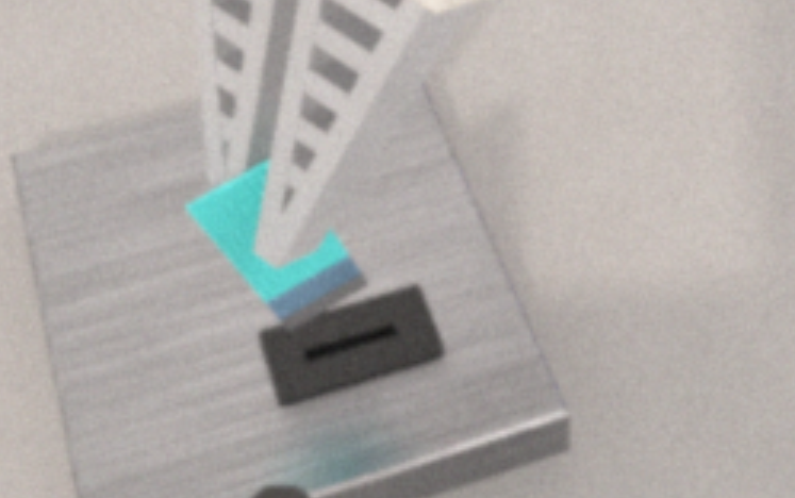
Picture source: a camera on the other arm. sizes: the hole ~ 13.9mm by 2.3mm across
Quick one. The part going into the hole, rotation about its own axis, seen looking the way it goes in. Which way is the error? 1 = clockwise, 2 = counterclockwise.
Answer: 2
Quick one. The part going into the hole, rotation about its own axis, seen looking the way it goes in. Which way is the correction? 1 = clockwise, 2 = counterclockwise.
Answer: 1
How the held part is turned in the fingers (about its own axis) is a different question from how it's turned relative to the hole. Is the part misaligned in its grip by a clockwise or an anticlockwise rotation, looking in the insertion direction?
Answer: Clockwise
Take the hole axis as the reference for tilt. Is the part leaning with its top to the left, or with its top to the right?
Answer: Top to the left
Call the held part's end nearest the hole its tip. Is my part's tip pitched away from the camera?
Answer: Yes.
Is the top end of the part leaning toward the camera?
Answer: Yes
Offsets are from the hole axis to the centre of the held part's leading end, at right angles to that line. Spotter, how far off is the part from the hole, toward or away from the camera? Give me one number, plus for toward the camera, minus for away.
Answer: +2.6 mm
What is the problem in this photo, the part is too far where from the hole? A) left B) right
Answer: A
